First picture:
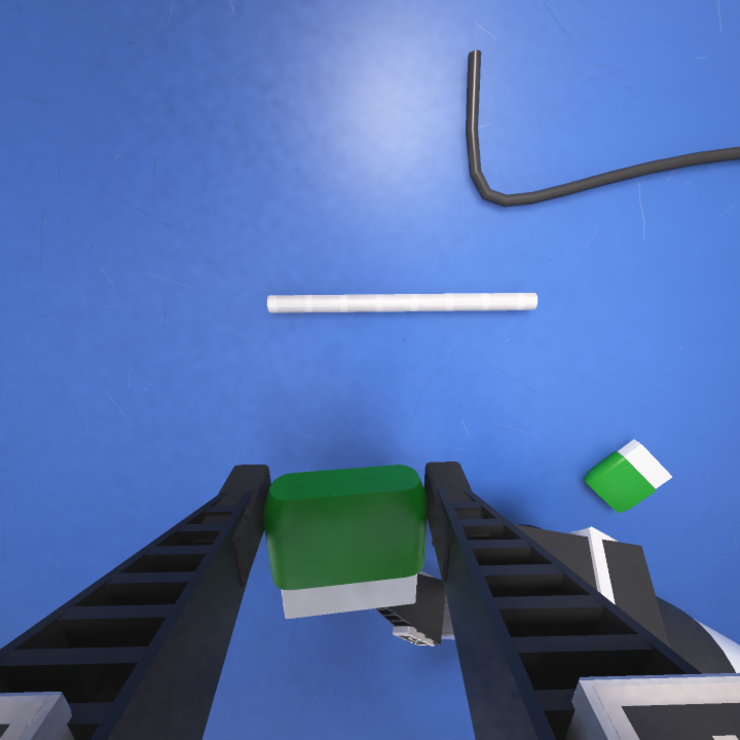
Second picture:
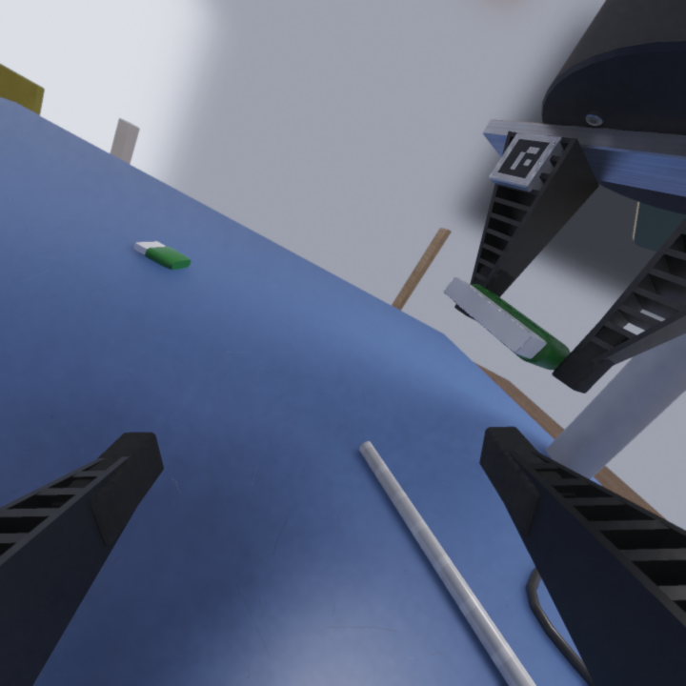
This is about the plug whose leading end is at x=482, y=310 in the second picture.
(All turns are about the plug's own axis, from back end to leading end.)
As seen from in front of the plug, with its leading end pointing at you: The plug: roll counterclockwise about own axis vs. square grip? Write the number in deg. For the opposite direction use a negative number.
-5
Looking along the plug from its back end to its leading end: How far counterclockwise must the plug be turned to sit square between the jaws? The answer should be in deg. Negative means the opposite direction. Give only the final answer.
-5
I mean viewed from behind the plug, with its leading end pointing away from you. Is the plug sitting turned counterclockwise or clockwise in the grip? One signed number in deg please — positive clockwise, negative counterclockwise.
-5
